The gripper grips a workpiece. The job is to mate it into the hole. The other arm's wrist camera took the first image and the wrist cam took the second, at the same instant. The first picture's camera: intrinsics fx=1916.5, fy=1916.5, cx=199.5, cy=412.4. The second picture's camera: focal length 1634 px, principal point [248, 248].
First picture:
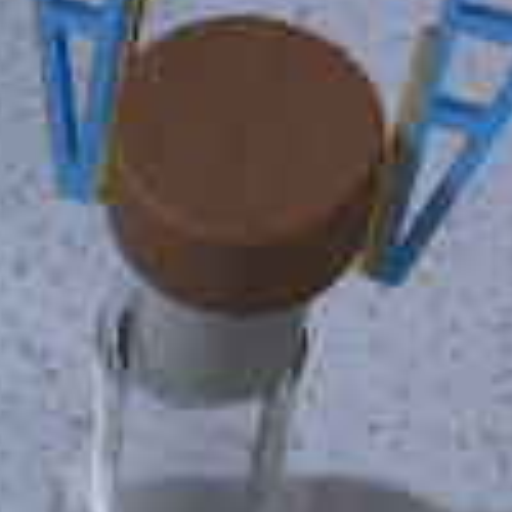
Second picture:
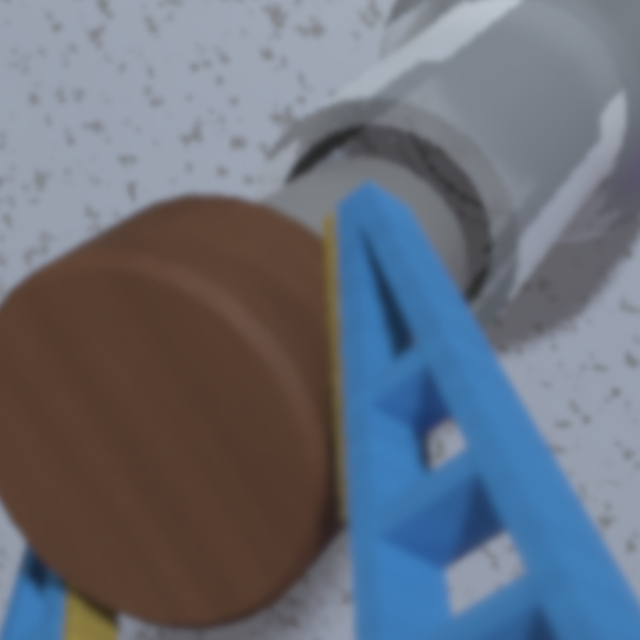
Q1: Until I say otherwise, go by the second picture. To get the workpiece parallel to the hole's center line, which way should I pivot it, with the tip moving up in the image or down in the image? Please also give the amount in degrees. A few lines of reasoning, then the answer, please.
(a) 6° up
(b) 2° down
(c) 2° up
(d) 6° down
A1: Tip at [369, 256]
30 mm back along its center line: [232, 370]
If it were straight, that would be at [242, 381]
The difference has a component of 9.5 px up in the image
At about 10.92 px/mm, that's 9.5 / 10.92 = 0.9 mm
Its tail end leans asin(0.9 / 30) = 2° that way, so its tip points down in the image
=> c
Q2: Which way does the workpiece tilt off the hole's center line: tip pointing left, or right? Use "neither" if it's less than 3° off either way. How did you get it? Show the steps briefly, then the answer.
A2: Tip at [369, 256]
30 mm back along its center line: [232, 370]
If it were straight, that would be at [242, 381]
The difference has a component of 9.9 px left
At about 11.25 px/mm, that's 9.9 / 11.25 = 0.9 mm
Its tail end leans asin(0.9 / 30) = 2° that way, so its tip points right
=> neither
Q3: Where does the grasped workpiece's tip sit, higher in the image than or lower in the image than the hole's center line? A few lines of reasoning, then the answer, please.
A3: Tip at [369, 256], hole at [381, 234]
Gap along the axis ≈ 0.6 mm
Pushed straight in, it lands at [371, 254]
Its miss has a component of 22.2 px down in the image
Scale that way ≈ 9.51 px/mm
Offset = 22.2 / 9.51 = 2.3 mm
=> Lower
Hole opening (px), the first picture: [202, 337]
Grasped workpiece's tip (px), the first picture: [221, 333]
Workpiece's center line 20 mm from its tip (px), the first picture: [232, 251]
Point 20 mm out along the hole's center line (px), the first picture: [212, 249]
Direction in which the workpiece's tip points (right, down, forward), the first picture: [-0.05, 0.46, 0.88]
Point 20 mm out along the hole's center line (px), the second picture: [303, 310]
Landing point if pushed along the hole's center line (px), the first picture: [221, 336]
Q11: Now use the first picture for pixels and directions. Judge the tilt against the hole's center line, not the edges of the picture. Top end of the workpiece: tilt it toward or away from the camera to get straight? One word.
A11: away
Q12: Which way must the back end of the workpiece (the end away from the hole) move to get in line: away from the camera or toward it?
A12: Away from the camera
